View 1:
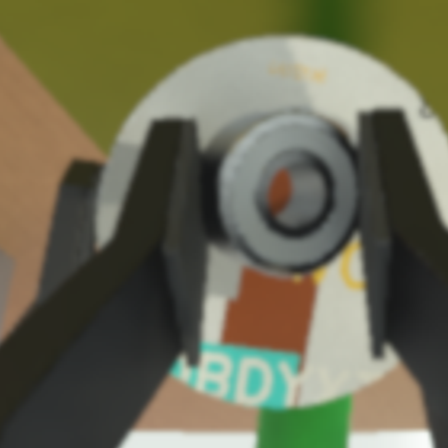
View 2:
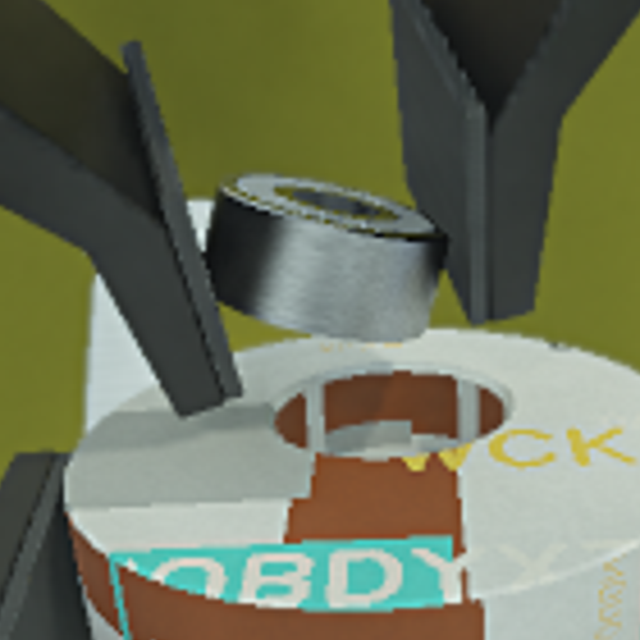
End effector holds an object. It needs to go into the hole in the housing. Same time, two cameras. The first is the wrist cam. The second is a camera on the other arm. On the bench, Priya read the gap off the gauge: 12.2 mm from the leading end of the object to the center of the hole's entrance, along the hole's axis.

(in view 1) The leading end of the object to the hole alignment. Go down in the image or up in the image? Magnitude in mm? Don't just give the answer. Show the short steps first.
Leading end at x=265, y=189, hole at x=299, y=184
Gap along the axis ≈ 12.2 mm
Pushed straight in, it lands at x=255, y=183
Its miss has a component of 1.5 px up in the image
Scale that way ≈ 5.99 px/mm
Offset = 1.5 / 5.99 = 0.3 mm
=> down, 0.3 mm
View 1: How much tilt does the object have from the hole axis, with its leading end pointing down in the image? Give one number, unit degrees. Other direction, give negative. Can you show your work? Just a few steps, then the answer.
Leading end at x=265, y=189
10 mm back along its center line: x=295, y=194
If it were straight, that would be at x=275, y=196
The difference has a component of 0.8 px up in the image
At about 7.08 px/mm, that's 0.8 / 7.08 = 0.1 mm
Its rear end leans asin(0.1 / 10) = 1° that way, so its leading end points down in the image
=> 1
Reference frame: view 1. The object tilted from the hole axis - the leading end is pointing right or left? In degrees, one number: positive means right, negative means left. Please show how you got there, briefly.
Leading end at x=265, y=189
10 mm back along its center line: x=295, y=194
If it were straight, that would be at x=275, y=196
The difference has a component of 20.6 px right
At about 7.02 px/mm, that's 20.6 / 7.02 = 2.9 mm
Its rear end leans asin(2.9 / 10) = 17° that way, so its leading end points left
=> -17
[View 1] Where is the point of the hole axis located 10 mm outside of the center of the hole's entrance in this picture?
x=310, y=189
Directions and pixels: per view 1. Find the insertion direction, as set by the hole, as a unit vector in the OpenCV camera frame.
[-0.20, -0.13, 0.97]
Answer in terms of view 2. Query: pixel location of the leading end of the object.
x=312, y=301
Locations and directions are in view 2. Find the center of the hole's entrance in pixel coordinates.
x=389, y=404
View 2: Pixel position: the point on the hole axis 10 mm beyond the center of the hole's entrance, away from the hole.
x=385, y=314
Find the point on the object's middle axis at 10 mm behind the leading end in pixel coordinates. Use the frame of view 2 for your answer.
x=335, y=206
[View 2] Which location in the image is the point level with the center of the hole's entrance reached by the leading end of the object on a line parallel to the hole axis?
x=320, y=412
